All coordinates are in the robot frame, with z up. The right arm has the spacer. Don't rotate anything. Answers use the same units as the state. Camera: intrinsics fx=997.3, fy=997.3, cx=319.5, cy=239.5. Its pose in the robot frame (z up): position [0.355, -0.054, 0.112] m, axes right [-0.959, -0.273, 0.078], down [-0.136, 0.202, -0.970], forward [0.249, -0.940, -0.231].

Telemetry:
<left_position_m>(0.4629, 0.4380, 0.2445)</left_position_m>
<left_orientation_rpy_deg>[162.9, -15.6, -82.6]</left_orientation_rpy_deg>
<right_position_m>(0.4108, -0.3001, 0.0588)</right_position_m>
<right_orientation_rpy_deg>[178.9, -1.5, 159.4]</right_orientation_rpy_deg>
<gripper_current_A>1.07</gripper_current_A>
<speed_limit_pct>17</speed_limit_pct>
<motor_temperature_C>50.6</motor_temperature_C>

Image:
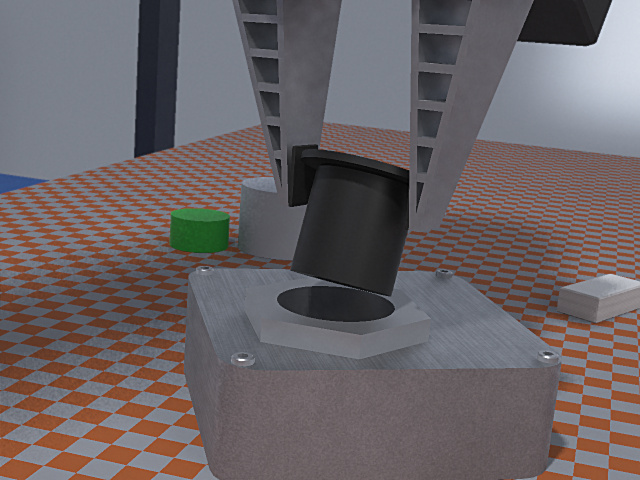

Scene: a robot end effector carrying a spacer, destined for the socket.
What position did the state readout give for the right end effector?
(0.4108, -0.3001, 0.0588)
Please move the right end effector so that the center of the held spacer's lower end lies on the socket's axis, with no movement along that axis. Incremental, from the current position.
(0.0013, -0.0023, 0.0000)
